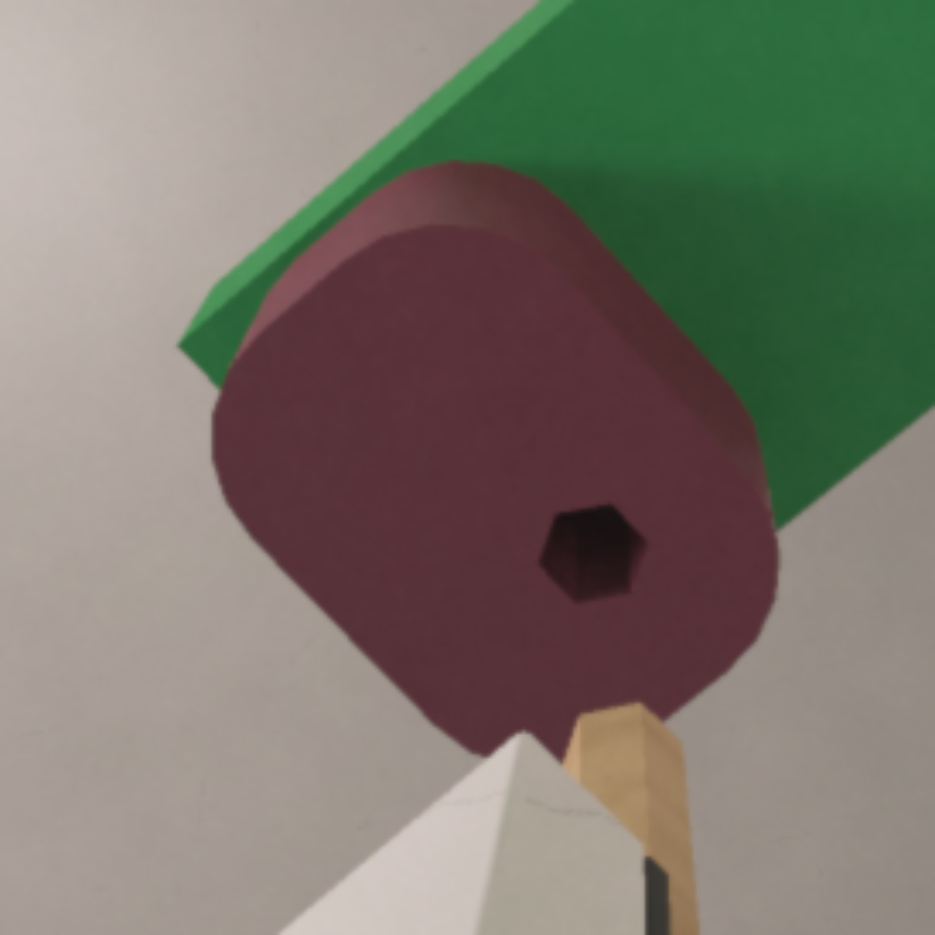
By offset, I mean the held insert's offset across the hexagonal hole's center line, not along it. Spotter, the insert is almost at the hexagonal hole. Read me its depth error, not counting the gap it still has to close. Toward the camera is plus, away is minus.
+2.3 mm
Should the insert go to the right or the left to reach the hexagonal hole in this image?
The left
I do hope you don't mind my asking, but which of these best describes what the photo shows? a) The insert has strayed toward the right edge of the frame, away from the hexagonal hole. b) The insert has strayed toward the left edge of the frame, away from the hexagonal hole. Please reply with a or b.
a
